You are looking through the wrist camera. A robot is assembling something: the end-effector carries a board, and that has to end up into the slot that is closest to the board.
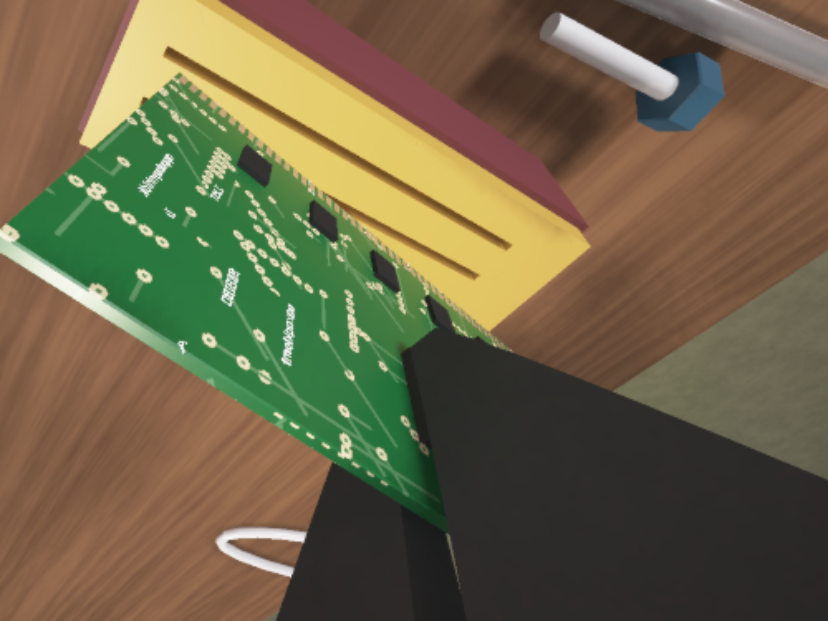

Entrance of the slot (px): (361, 163)
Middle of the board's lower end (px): (380, 245)
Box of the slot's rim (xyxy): [169, 49, 508, 248]
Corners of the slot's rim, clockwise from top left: (175, 49), (508, 242), (501, 248), (169, 60)
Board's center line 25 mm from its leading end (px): (397, 322)
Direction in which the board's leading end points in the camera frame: [0.00, -0.48, 0.88]
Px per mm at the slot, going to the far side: 3.8
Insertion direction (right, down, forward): [-0.04, -0.63, 0.78]
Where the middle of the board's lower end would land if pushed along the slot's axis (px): (364, 172)
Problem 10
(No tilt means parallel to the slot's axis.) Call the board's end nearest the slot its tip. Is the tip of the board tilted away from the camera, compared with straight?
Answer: Yes
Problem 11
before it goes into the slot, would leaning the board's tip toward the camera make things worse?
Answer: no
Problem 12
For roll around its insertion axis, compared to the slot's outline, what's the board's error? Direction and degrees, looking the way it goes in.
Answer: Clockwise 9°
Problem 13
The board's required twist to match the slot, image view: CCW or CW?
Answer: CCW
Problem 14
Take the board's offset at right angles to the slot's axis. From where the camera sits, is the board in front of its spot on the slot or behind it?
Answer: behind
